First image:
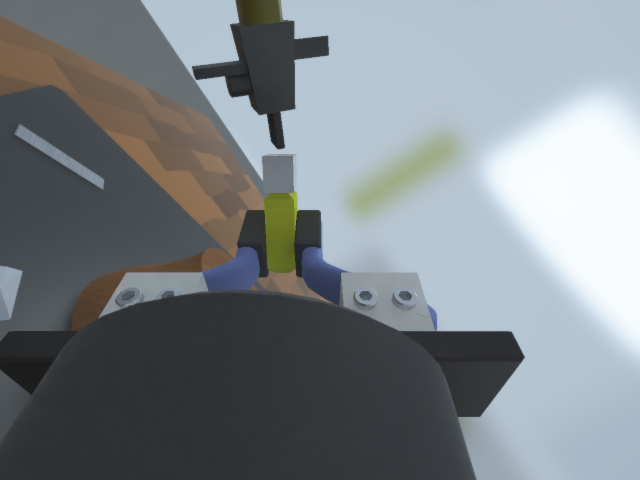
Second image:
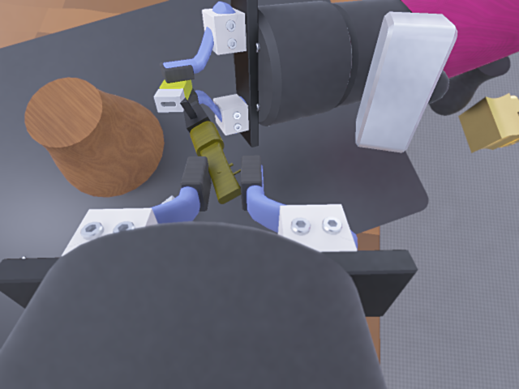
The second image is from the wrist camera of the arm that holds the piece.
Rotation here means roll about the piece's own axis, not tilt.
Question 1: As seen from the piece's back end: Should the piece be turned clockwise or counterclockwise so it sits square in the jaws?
Clockwise
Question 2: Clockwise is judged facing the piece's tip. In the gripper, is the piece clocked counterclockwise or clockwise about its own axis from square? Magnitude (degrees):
Clockwise, 20°
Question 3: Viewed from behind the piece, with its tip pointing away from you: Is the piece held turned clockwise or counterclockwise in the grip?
Counterclockwise
